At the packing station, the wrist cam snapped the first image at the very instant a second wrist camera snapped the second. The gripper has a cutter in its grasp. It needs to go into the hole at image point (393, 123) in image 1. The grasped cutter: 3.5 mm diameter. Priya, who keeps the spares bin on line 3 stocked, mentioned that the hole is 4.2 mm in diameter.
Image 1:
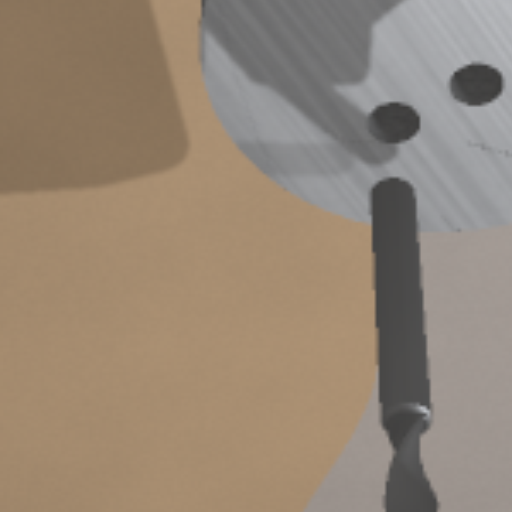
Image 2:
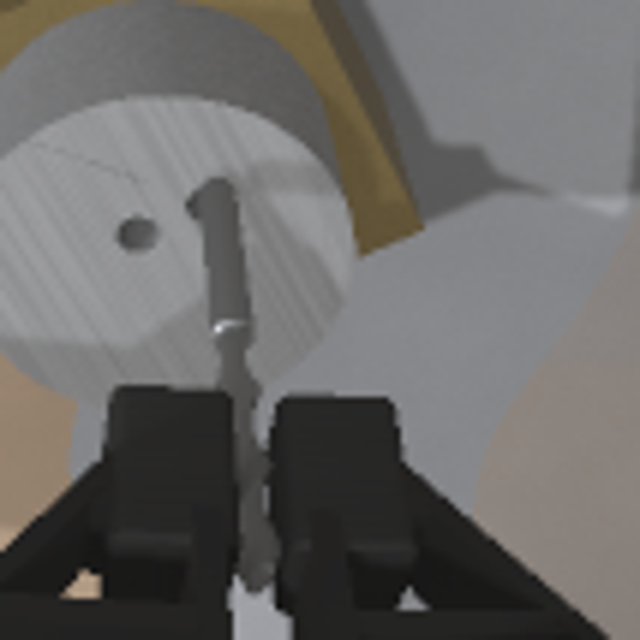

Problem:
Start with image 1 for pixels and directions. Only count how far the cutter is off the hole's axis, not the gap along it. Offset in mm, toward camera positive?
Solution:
-3.8 mm
